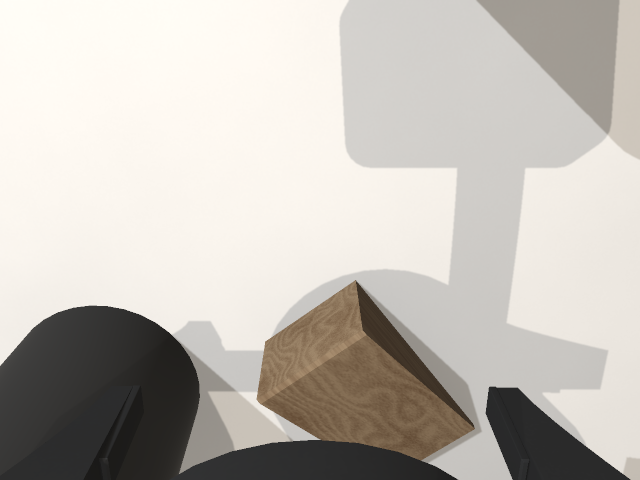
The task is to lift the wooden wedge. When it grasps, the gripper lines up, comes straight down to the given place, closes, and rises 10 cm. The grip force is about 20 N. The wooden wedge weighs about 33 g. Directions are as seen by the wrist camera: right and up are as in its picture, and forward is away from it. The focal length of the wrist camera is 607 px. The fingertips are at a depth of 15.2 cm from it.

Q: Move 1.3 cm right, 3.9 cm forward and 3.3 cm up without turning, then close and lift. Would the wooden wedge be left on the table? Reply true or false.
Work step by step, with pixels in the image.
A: Open fingertips: (219, 260) and (492, 261)
Their height above the table: 1.0 cm
Way in: clear.
Between the pads: nothing. They close 0.7 cm to the side of it.
Answer: true

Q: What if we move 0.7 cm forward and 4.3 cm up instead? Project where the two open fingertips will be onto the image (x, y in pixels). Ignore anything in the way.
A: (150, 228) and (479, 230)

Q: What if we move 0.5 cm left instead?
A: (122, 398) and (466, 399)

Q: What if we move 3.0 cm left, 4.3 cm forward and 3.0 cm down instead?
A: (87, 456) and (355, 456)

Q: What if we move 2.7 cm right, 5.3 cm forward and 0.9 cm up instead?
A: (267, 331) and (522, 332)

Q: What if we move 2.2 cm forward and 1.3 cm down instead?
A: (165, 425) and (465, 426)
